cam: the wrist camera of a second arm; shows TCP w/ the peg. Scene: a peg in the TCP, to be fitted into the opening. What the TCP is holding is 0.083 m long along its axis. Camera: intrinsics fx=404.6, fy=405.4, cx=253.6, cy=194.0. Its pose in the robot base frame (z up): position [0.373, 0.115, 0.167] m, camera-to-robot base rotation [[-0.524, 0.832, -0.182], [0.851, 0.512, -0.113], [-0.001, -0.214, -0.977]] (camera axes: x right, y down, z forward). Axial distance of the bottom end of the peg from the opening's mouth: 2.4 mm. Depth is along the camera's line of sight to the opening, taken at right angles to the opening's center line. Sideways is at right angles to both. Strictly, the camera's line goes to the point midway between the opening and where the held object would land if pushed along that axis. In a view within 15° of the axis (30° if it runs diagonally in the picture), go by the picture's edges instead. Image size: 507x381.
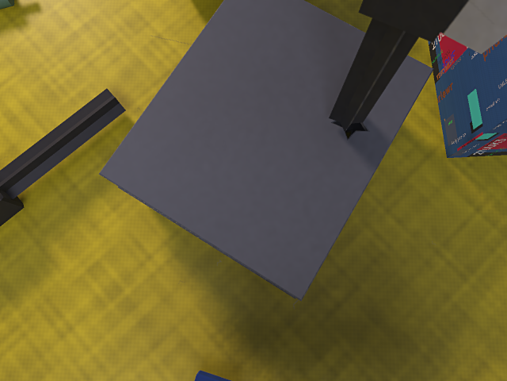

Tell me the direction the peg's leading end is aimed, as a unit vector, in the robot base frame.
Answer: [0.00, 0.01, -1.00]
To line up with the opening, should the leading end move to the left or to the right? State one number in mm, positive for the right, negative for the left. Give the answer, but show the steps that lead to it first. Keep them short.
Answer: Leading end at (346, 115), opening at (351, 121)
Gap along the axis ≈ 2.4 mm
Pushed straight in, it lands at (344, 118)
Its miss has a component of 7.3 px to the left
Scale that way ≈ 2.9 px/mm
Offset = 7.3 / 2.9 = 2.5 mm
Final answer: 2.5
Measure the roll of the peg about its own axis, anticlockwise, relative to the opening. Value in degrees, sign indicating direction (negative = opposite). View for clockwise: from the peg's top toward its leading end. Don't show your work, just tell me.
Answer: 6
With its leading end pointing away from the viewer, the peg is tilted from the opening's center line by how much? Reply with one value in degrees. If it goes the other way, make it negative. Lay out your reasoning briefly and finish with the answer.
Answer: If it were straight, the peg would be seen about 26° from end-on
It's seen about 26° from end-on
Its top leans 26 - 26 = 0°
Final answer: 0
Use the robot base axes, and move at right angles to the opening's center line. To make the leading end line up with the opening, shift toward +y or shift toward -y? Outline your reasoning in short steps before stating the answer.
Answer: Move to the right ≈ 2.5 mm, along [-0.02, 1.00, 0.00]
Move away from the viewer ≈ 0.2 mm, along [-1.00, -0.02, 0.00]
y: 2.5 × 1.0 + 0.2 × -0.02 = 2.5 mm
Final answer: +y
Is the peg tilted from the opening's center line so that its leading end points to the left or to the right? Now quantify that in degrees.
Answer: 0°
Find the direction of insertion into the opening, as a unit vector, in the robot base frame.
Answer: [0.00, 0.00, -1.00]
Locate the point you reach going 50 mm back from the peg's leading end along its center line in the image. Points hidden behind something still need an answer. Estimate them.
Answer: (395, 22)
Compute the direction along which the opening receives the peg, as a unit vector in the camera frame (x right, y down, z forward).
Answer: [0.00, 0.21, 0.98]
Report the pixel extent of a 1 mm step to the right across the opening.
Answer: 2.9
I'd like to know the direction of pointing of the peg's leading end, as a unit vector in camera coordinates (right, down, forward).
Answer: [0.01, 0.22, 0.98]
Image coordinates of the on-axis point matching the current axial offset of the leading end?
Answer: (353, 118)
